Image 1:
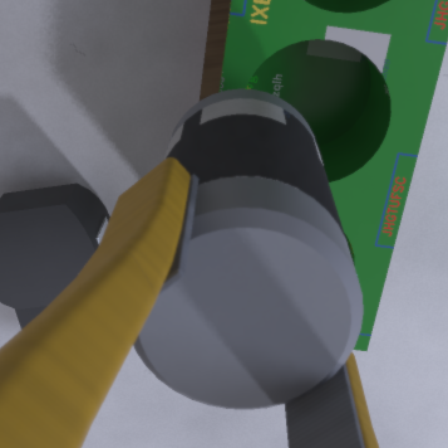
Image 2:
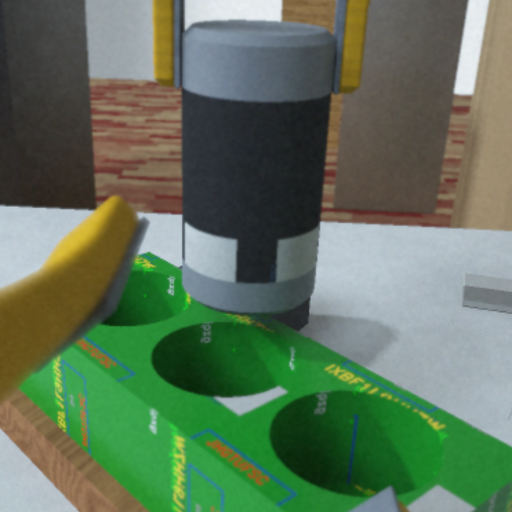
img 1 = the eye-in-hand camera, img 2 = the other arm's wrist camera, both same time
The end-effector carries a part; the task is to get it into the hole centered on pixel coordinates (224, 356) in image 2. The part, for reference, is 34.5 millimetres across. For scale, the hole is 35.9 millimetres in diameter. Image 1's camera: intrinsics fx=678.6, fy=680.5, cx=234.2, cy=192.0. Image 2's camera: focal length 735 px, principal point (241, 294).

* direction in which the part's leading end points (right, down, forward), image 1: [0.01, -0.40, 0.92]
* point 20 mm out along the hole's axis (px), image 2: (226, 282)
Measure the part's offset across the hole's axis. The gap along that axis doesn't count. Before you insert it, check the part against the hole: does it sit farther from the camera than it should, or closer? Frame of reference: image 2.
Farther
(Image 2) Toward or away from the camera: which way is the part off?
Away from the camera
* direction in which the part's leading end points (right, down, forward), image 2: [-0.03, 0.90, 0.44]
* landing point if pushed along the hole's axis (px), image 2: (246, 321)
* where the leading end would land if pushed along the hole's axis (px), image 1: (242, 145)
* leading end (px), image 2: (248, 289)
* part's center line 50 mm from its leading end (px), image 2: (256, 95)
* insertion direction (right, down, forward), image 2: [-0.03, 0.90, 0.44]
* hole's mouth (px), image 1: (315, 115)
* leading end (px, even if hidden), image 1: (242, 159)
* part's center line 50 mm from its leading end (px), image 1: (243, 270)
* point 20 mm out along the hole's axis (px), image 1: (325, 143)
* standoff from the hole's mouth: 10 mm
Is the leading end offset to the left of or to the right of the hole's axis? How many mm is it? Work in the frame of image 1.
left, 19 mm
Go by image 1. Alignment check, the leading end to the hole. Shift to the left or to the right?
right
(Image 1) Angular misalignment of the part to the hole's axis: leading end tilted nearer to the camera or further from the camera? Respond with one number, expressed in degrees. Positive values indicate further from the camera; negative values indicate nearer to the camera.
0
